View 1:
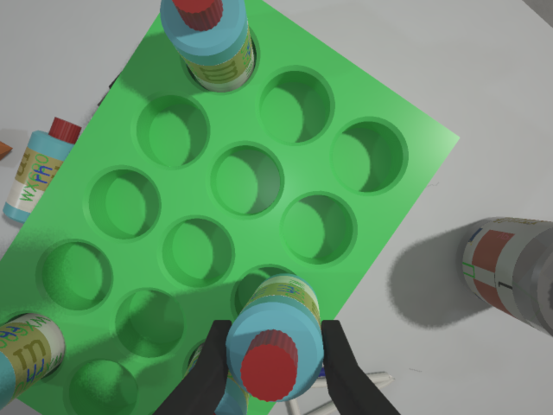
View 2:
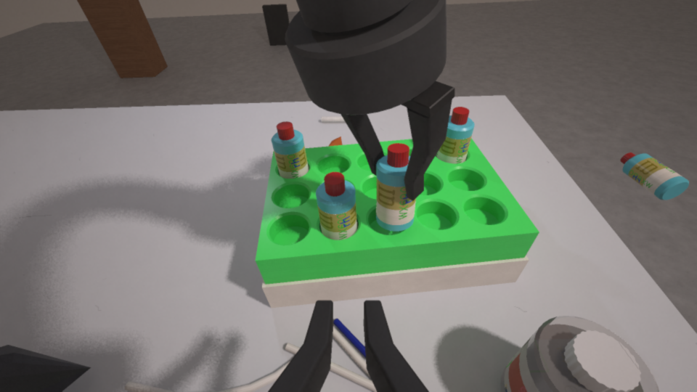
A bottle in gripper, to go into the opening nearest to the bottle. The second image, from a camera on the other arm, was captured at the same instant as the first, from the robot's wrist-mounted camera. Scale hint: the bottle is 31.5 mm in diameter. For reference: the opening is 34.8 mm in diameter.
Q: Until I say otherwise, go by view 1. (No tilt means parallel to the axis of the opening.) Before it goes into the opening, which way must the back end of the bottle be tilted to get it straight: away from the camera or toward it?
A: The back end must be tilted 4.2° away from the camera.

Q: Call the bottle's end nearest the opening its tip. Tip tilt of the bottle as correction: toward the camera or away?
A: As correction, the tip should be tilted 4.2° toward the camera.

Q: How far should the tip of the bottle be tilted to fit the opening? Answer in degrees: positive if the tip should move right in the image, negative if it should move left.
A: -5.5°

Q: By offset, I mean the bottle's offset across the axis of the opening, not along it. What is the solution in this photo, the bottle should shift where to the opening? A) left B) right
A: A

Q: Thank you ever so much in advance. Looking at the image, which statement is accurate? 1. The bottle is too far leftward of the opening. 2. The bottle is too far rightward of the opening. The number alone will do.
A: 2

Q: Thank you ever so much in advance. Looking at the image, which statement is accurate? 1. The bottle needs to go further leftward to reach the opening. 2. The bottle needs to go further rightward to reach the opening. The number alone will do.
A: 1
